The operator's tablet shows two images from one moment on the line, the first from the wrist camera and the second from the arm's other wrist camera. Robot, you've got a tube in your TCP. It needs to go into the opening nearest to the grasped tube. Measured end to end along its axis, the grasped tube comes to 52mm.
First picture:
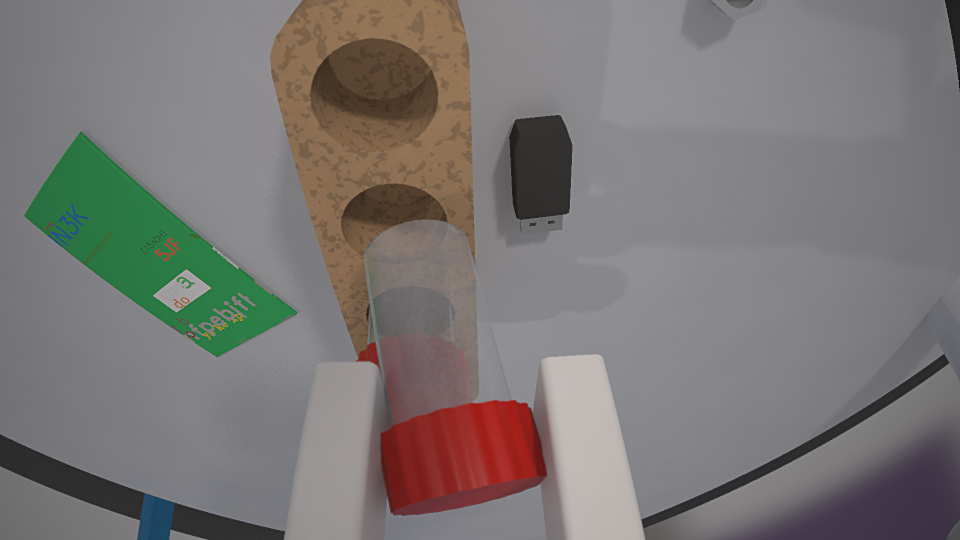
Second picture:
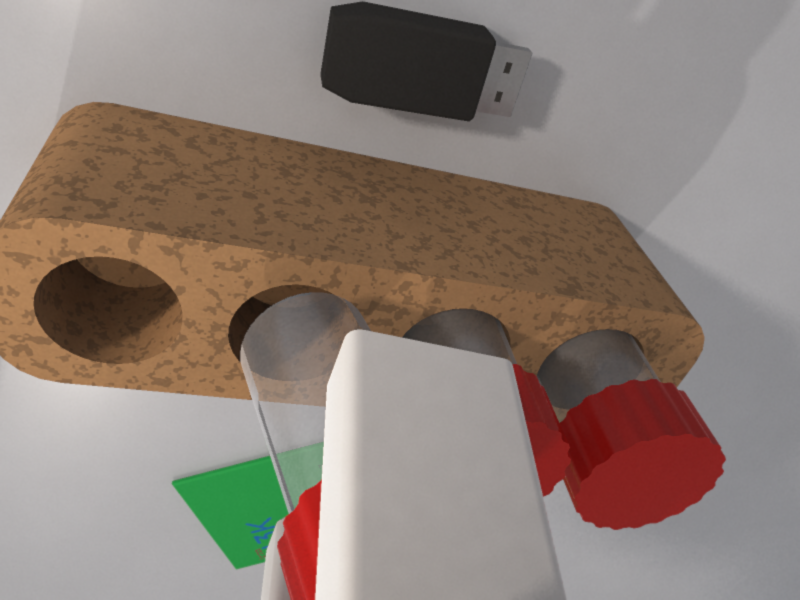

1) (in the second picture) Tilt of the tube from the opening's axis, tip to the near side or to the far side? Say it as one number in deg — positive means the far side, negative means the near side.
5
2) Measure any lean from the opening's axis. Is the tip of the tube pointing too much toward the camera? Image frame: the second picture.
No
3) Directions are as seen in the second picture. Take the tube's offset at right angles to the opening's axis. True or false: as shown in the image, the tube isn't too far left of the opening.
True
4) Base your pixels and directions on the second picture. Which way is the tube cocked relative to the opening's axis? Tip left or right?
left
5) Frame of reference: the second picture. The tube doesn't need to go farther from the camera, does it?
Yes, it does.
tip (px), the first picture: (415,249)
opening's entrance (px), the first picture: (394,226)
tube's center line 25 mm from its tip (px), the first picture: (438,357)
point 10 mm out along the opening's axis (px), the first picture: (393,258)
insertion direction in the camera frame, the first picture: [-0.10, -0.72, 0.69]
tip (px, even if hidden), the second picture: (304,344)
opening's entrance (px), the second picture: (294,335)
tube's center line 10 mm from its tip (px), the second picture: (320,379)
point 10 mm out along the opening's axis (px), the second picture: (295,373)
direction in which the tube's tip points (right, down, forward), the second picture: [-0.37, -0.53, 0.76]
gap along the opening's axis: 7.3 mm
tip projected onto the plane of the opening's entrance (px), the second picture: (302,317)
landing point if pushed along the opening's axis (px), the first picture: (415,226)
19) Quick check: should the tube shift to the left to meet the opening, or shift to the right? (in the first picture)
It should shift to the left.
